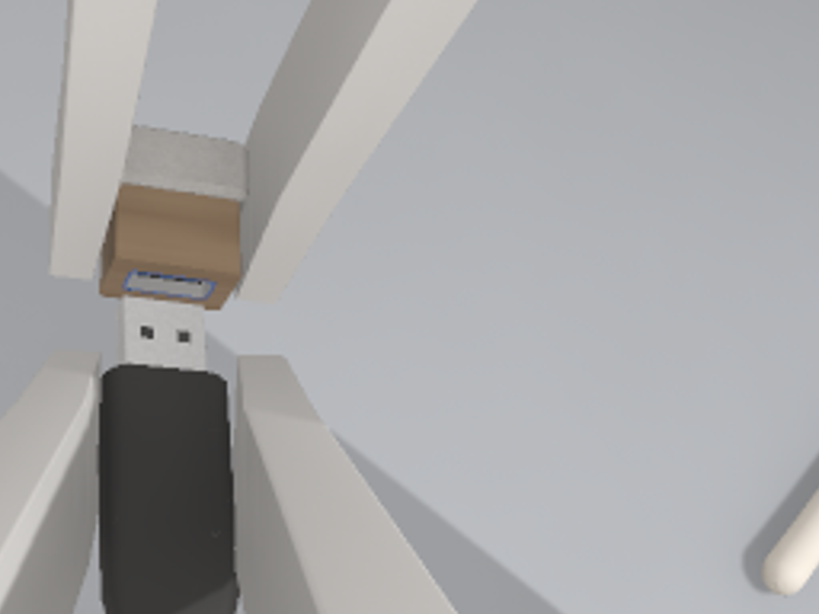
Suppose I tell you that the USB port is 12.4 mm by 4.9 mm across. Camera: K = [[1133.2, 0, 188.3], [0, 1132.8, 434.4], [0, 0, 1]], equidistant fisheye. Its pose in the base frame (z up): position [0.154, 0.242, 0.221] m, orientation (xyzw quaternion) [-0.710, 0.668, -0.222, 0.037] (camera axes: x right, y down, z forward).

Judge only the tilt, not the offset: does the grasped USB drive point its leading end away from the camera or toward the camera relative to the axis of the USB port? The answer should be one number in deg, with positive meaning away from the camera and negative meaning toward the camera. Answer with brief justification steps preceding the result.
Leading end at x=159, y=307
30 mm back along its center line: x=166, y=503
If it were straight, that would be at x=158, y=504
The difference has a component of 1.5 px toward the camera
At about 2.39 px/mm, that's 1.5 / 2.39 = 0.6 mm
Its tail end leans asin(0.6 / 30) = 1° that way, so its leading end points away from the camera
=> 1
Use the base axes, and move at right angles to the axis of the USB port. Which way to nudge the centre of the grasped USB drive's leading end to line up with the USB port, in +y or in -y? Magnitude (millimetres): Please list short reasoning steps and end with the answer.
Move right ≈ 1.4 mm, along [0.01, -0.97, 0.24]
Move away from the camera ≈ 2.2 mm, along [-0.01, -0.24, -0.97]
y: 1.4 × -0.97 + 2.2 × -0.24 = -1.9 mm
=> 1.9 mm -y
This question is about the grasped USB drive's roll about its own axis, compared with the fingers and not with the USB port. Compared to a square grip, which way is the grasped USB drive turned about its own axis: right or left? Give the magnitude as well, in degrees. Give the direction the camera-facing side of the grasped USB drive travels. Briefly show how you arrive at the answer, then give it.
Across its leading end, its midline runs from x=119, y=302 to x=198, y=312
Square in the fingers, that would run from x=117, y=308 to x=201, y=305
So it's rolled about 18° right
=> 18° right
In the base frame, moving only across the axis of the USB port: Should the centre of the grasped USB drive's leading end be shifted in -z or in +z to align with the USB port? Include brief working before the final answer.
Move right ≈ 1.4 mm, along [0.01, -0.97, 0.24]
Move away from the camera ≈ 2.2 mm, along [-0.01, -0.24, -0.97]
z: 1.4 × 0.24 + 2.2 × -0.97 = -1.8 mm
=> -z
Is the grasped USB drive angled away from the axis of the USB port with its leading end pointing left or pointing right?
Left
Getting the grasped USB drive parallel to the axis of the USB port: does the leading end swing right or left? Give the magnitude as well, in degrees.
2° right
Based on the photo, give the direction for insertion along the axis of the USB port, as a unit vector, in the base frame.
[1.00, 0.01, -0.02]
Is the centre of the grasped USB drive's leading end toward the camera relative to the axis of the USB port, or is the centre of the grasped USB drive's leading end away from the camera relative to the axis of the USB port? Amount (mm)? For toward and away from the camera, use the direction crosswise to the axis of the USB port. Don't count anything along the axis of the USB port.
2.2 mm toward
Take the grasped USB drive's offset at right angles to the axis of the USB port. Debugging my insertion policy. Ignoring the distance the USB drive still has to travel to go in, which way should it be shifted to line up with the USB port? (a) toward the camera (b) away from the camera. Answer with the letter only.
b
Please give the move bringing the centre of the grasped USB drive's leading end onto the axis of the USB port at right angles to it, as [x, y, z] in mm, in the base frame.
[0.0, -1.9, -1.8]
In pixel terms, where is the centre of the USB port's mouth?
x=169, y=285
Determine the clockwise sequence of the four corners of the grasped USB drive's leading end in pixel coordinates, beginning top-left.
x=123, y=294, x=203, y=304, x=193, y=319, x=115, y=309
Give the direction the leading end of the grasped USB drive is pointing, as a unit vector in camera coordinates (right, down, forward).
[-0.04, -0.92, 0.40]
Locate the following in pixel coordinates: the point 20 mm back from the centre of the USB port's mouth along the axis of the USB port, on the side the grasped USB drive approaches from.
x=168, y=409
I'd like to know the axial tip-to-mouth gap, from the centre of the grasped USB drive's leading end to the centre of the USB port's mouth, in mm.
4.9
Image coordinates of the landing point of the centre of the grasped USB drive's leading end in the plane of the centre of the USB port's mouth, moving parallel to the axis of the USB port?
x=159, y=277
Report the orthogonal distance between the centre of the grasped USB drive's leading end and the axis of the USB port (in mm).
2.6
